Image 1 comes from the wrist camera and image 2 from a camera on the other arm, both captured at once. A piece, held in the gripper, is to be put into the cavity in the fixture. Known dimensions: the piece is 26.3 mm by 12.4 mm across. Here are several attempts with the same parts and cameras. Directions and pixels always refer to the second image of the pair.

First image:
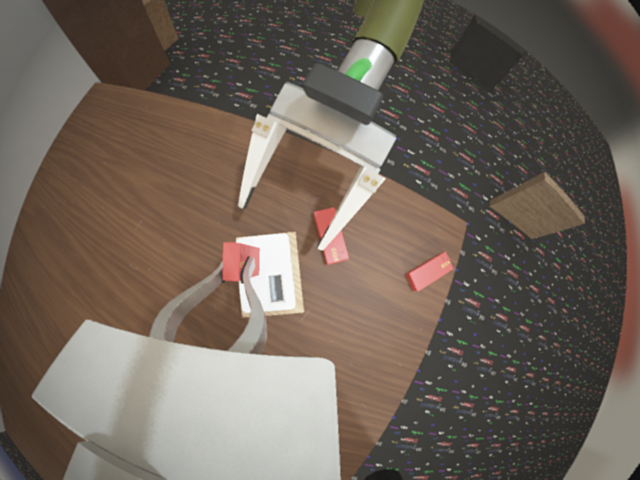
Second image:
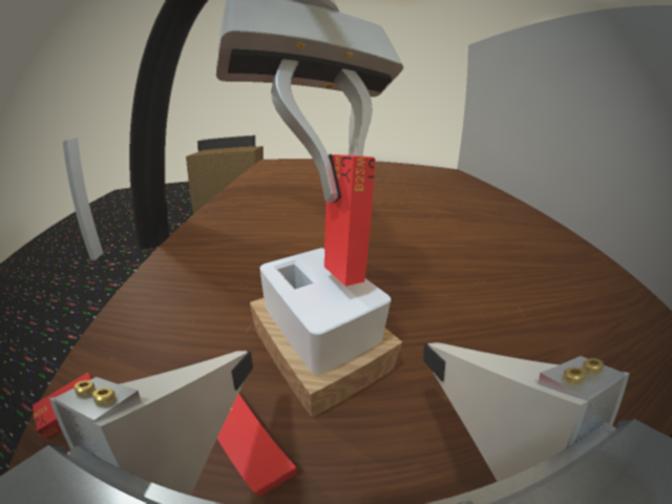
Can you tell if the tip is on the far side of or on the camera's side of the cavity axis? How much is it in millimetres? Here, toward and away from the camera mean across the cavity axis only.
14.0 mm to the camera's side
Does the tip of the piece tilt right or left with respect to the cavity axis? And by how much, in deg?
0.9° left
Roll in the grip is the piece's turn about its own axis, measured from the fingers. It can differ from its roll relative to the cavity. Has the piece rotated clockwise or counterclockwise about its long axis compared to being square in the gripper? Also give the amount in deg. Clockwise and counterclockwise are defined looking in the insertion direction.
0.0°
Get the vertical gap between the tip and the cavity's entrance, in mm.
8.1

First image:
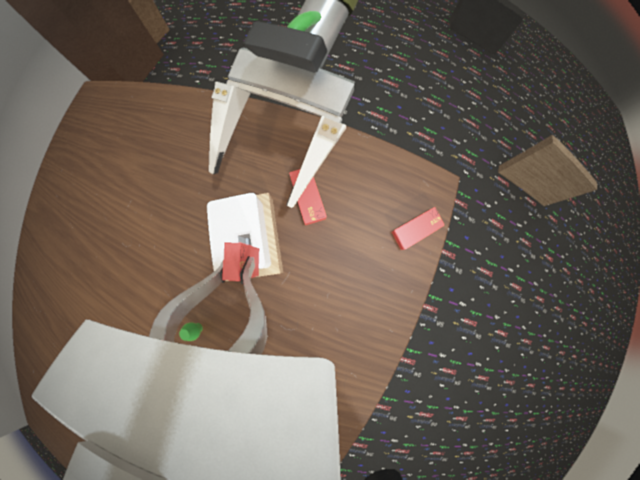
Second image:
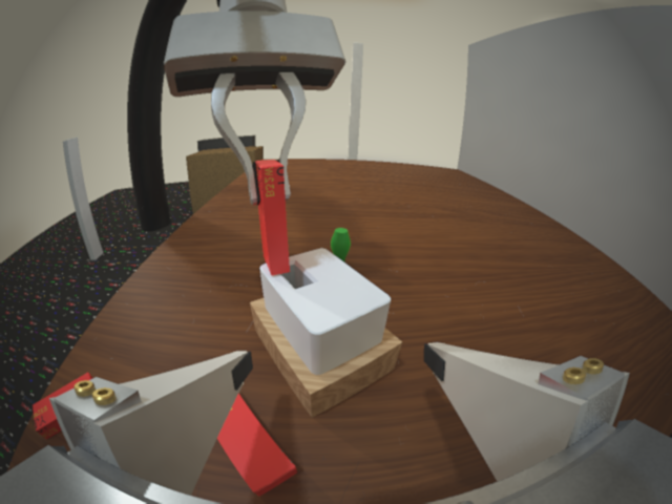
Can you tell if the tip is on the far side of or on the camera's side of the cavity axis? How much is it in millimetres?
10.8 mm to the far side
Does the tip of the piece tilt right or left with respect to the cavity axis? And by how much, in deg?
1.1° right
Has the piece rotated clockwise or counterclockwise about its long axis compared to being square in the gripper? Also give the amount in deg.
0.6° clockwise
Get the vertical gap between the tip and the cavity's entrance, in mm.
1.0

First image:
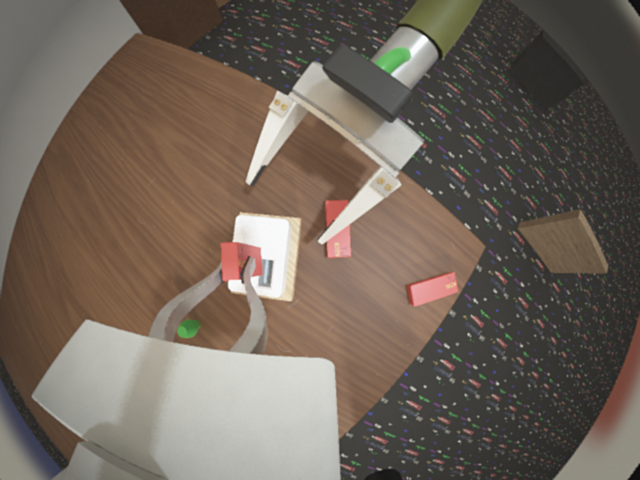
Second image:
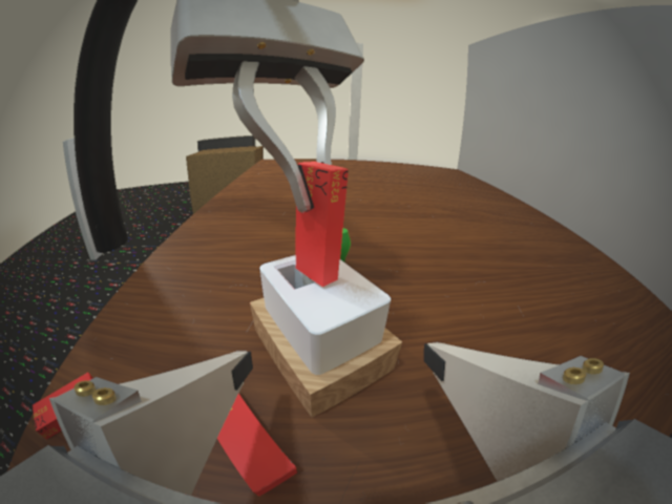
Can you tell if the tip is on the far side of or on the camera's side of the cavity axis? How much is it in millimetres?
4.2 mm to the camera's side
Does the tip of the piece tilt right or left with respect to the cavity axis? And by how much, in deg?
2.4° left
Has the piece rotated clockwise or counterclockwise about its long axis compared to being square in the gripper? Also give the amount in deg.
4.6° counterclockwise
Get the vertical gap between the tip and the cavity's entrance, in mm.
1.2
